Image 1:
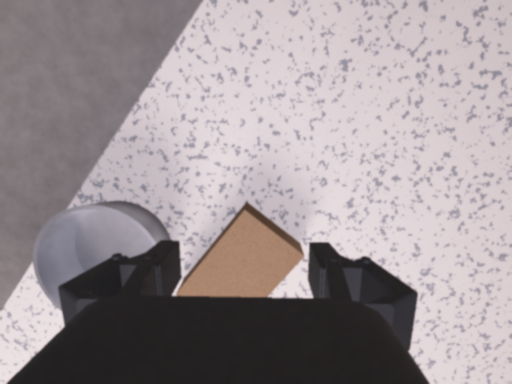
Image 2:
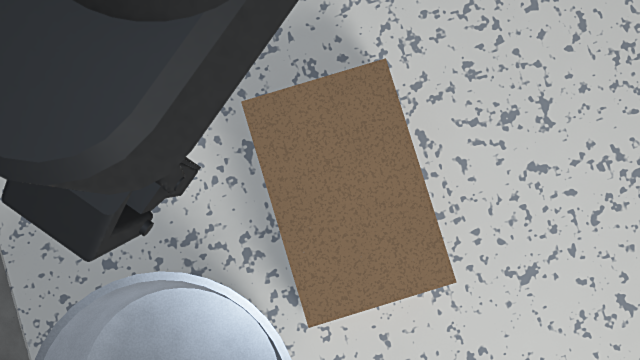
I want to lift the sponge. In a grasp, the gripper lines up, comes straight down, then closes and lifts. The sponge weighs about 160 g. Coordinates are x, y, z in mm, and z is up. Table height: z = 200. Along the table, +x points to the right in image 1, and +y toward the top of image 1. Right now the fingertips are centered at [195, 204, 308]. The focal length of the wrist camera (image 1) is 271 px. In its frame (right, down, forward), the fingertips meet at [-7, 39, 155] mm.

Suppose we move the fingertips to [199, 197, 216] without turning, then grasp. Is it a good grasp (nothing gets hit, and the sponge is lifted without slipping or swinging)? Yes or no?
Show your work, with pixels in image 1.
Open fingertips: [214, 221] and [294, 221]
Their height above the table: 16 mm
Way in: clear.
The fingers overlap it by 13 mm from their tips.
They meet a corner or a slope.
That's too steep for friction to hold.
Answer: No
